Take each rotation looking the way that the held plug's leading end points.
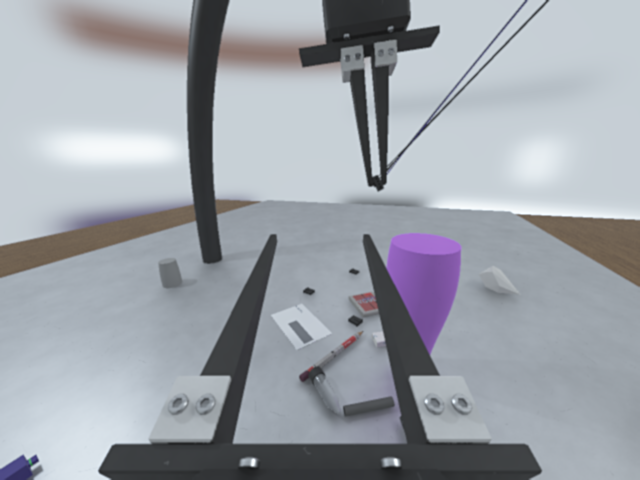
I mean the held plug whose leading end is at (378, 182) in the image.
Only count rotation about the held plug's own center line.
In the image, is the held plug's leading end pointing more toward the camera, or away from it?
Toward
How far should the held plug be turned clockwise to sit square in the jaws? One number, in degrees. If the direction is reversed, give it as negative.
-21
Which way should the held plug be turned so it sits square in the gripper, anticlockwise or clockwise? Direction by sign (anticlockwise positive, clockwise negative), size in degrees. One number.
+21
